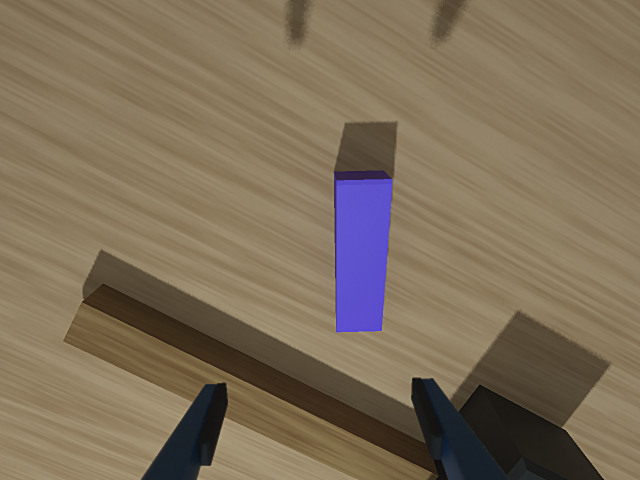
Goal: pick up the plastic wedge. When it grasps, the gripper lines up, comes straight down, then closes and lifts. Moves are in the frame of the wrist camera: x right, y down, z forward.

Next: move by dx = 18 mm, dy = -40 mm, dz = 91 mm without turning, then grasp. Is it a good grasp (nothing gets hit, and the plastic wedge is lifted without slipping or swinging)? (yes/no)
yes
